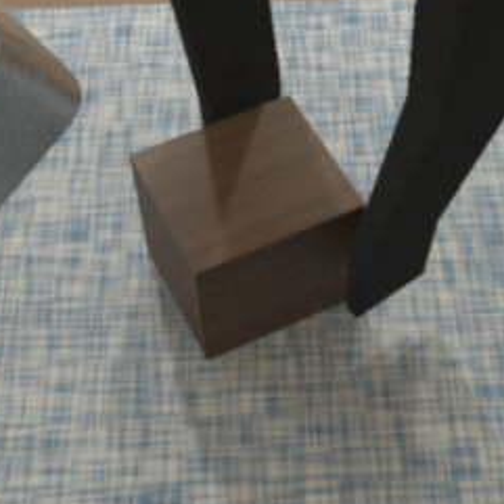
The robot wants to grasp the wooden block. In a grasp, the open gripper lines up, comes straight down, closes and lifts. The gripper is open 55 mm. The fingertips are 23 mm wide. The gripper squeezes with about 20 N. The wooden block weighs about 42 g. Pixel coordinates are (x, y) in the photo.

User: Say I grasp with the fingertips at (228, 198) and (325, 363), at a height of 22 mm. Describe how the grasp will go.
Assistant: A finger hits the wooden block on the way in.
